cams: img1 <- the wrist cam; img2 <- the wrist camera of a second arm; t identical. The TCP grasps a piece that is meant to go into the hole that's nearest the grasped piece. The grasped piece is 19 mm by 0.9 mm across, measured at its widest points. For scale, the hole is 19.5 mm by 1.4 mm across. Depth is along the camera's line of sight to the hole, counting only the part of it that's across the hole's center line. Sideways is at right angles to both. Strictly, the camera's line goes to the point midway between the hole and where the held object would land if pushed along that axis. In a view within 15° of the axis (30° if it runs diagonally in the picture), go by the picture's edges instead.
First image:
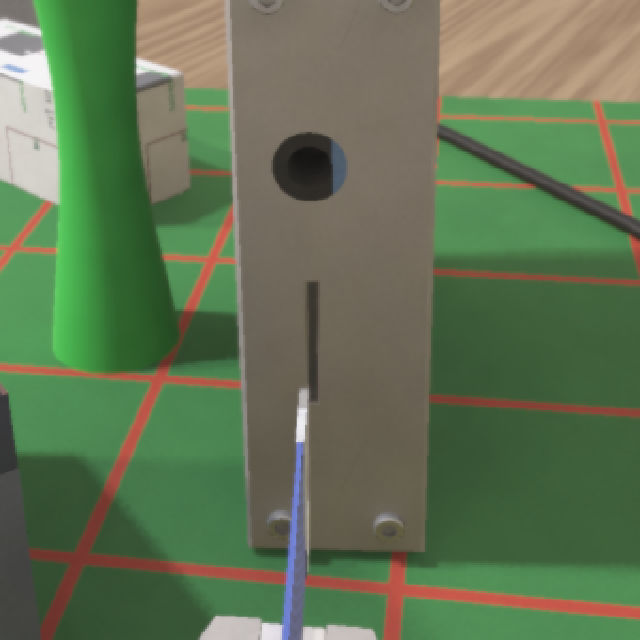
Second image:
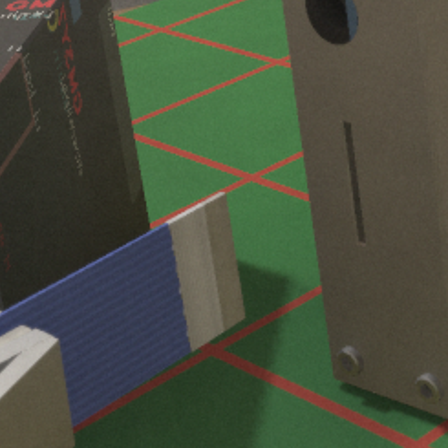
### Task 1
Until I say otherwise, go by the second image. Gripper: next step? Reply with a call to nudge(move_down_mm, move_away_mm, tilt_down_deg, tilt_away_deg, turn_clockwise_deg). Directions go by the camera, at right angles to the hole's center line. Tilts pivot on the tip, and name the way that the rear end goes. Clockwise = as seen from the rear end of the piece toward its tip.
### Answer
nudge(0.0, 0.0, 0, 0, 0)

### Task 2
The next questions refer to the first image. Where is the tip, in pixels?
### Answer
(305, 455)

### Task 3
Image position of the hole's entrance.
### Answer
(312, 344)

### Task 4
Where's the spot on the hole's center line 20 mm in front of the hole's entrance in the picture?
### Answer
(306, 432)

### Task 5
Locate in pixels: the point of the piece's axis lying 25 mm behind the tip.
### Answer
(294, 614)

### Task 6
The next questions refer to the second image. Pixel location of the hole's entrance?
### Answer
(353, 184)

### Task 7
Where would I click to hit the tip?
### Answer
(233, 255)

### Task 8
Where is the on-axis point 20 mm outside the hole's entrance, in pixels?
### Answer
(257, 241)

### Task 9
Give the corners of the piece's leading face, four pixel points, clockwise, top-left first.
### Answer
(221, 191), (225, 192), (245, 317), (240, 316)

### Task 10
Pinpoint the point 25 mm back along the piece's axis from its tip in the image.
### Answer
(87, 342)

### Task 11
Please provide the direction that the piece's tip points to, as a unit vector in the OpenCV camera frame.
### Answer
[0.57, -0.31, 0.76]

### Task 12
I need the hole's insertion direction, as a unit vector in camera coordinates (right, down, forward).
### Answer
[0.57, -0.31, 0.76]

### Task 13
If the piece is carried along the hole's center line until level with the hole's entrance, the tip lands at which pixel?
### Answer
(353, 184)

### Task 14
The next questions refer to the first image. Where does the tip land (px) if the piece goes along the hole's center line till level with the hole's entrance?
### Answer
(312, 344)
